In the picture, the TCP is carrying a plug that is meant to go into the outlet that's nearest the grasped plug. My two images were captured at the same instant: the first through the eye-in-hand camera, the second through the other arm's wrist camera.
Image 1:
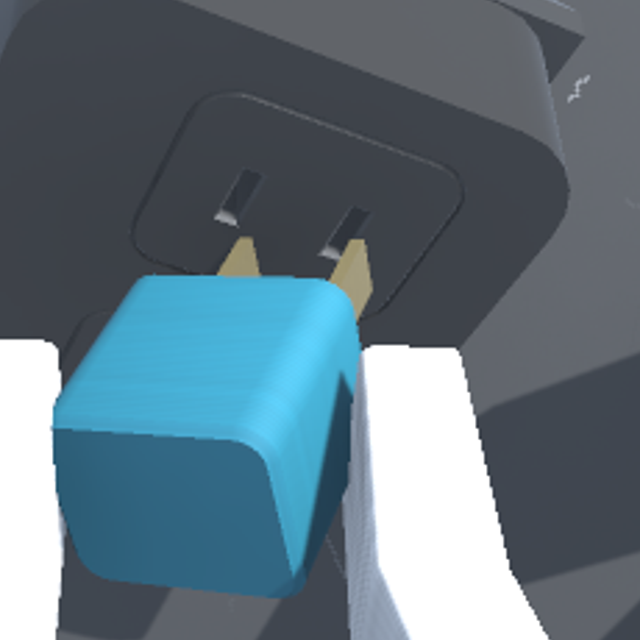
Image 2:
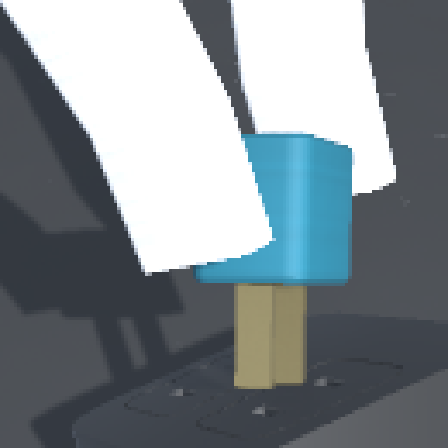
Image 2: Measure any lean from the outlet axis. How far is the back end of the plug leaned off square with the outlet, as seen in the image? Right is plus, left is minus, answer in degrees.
19°

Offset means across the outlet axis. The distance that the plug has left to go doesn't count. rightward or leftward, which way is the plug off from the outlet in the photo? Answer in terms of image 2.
leftward

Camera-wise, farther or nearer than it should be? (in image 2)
Farther

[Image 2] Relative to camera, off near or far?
Far

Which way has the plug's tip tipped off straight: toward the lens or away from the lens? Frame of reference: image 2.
Toward the lens, by 10°.

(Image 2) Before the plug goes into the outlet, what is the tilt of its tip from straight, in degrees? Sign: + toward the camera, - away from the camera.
+10°

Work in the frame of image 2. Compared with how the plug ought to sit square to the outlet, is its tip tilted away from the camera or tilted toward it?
Toward it
